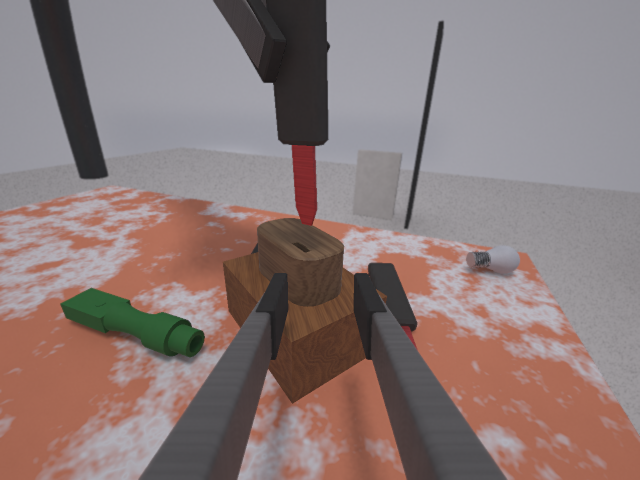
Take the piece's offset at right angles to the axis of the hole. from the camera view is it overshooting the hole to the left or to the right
to the right
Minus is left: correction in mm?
-2.7 mm
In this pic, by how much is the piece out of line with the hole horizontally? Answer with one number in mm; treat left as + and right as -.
-2.7 mm
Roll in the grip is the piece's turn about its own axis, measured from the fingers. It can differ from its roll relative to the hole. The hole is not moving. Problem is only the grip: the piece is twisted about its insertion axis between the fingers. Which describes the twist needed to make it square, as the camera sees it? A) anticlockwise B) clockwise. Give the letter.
B
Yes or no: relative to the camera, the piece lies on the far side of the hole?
No
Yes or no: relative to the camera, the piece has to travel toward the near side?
No
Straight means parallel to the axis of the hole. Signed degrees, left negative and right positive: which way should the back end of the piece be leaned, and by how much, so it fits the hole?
+4°
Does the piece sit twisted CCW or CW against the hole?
It sits twisted 20° CCW.
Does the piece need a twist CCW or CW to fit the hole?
It needs a 20° twist CW.
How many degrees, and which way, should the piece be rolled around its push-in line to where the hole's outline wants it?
20° clockwise.
